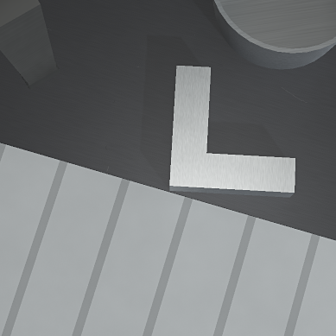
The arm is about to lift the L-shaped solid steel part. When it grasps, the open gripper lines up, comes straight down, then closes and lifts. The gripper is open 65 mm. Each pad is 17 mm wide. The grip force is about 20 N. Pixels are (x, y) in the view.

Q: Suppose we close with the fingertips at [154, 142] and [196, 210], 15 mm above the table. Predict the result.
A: It slips out as the fingers close.
